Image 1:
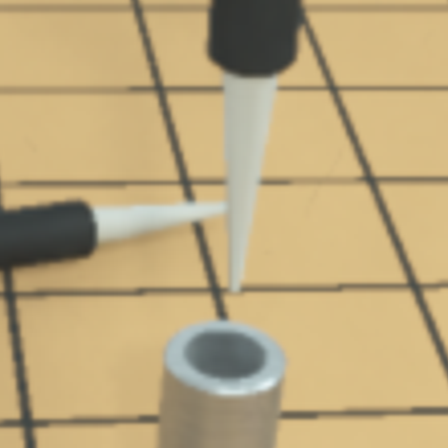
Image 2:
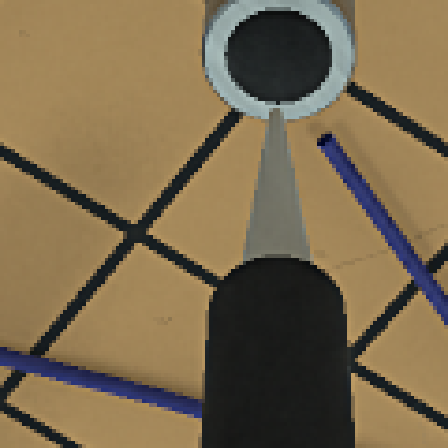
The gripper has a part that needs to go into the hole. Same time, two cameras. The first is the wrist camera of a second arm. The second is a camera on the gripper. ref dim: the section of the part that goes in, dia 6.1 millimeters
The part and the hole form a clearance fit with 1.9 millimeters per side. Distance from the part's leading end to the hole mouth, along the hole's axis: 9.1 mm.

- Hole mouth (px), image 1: [225, 354]
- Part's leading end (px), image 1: [233, 289]
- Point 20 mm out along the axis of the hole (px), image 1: [241, 205]
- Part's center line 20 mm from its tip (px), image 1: [246, 128]
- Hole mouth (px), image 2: [278, 56]
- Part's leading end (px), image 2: [276, 114]
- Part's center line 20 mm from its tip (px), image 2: [276, 246]
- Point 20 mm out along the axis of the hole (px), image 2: [275, 183]
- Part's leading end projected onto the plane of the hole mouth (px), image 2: [277, 59]
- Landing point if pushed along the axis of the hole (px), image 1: [226, 356]
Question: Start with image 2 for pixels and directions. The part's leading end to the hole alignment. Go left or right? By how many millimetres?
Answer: Right, 0.1 mm
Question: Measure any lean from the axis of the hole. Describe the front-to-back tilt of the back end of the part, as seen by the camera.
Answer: Leaning toward the camera
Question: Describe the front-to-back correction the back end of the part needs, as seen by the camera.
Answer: Leaning away from the camera
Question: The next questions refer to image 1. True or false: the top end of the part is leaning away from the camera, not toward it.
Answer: True
